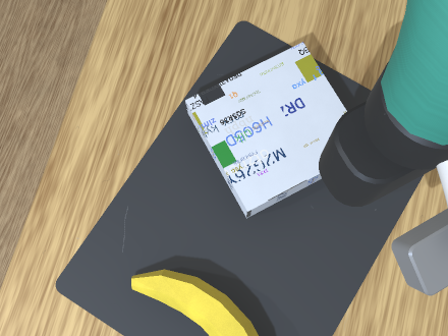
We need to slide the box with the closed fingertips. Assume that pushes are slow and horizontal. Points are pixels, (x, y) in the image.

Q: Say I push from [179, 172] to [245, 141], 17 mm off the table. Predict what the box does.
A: It slides along with almost no turn.

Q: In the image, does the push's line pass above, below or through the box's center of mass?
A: Through it
